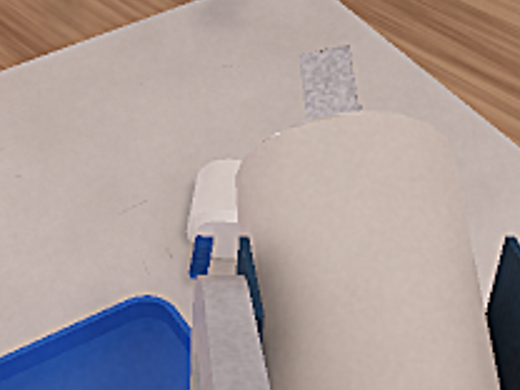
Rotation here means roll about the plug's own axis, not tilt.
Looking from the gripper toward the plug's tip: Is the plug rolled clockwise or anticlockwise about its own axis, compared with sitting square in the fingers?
anticlockwise

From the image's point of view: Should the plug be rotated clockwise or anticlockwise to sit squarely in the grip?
clockwise

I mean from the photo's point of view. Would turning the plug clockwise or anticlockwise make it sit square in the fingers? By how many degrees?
clockwise, 19°
